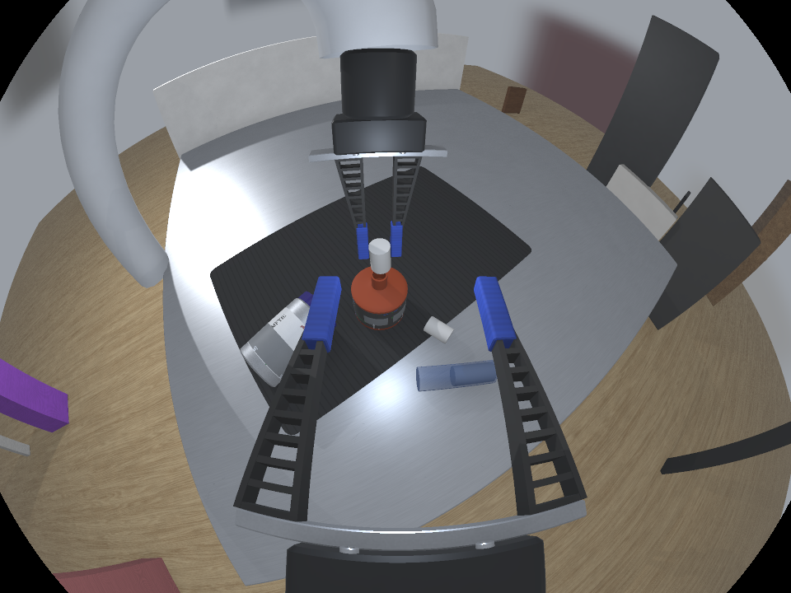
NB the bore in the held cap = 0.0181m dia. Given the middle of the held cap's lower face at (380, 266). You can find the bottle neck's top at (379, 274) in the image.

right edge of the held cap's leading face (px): (390, 265)
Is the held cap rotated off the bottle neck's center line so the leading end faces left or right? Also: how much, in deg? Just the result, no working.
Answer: right, 3°
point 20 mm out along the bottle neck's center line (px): (379, 262)
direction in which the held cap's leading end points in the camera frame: [0.00, 0.51, 0.86]
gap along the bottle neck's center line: 11.5 mm
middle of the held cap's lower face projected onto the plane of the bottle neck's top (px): (380, 272)
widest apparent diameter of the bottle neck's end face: 17 px
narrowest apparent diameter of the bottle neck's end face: 13 px
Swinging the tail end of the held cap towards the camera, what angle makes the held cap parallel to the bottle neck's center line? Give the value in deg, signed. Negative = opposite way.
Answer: -1
